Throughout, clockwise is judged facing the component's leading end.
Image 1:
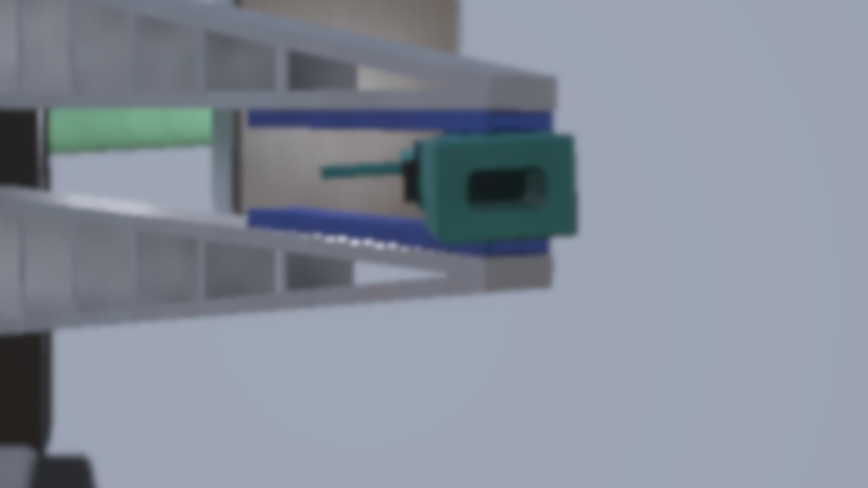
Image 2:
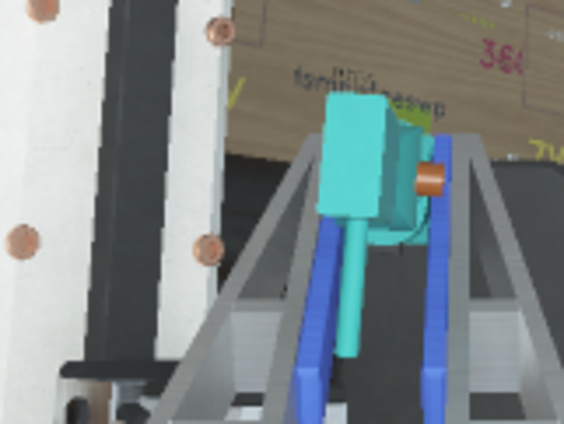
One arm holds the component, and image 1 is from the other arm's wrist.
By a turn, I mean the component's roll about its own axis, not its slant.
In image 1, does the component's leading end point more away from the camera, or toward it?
toward
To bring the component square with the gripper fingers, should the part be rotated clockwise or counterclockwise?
clockwise
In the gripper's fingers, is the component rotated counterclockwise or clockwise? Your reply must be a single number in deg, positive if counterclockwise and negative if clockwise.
3.9
